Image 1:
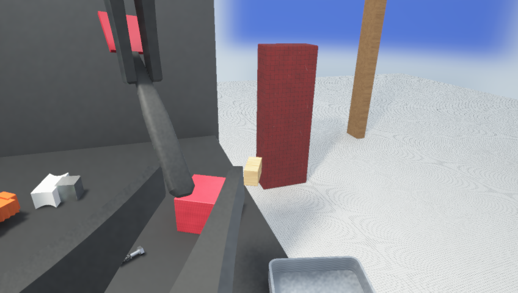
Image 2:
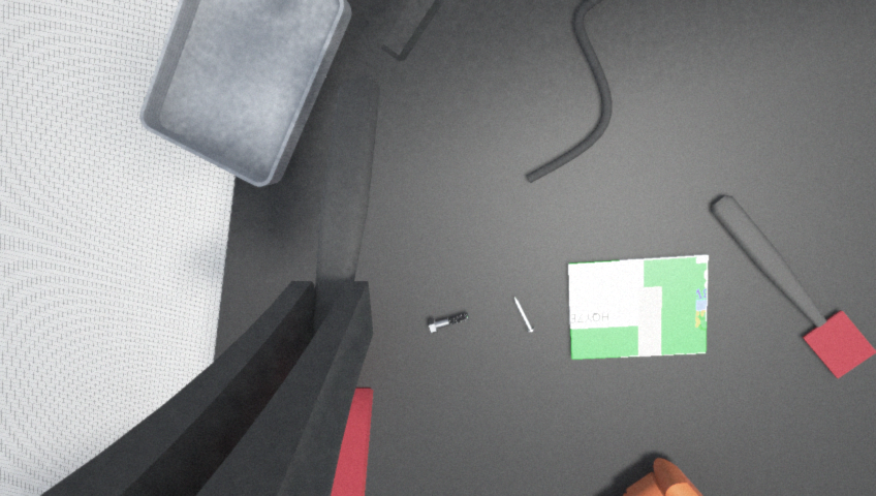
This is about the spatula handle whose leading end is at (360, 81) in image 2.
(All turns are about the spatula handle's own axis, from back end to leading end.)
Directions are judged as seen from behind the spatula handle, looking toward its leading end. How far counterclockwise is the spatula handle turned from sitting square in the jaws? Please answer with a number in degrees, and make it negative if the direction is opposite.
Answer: 8.3
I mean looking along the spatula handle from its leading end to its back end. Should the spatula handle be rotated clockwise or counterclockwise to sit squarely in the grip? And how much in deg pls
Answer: 8.3° counterclockwise
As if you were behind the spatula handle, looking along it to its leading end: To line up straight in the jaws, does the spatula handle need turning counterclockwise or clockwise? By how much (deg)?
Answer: 8.3° clockwise
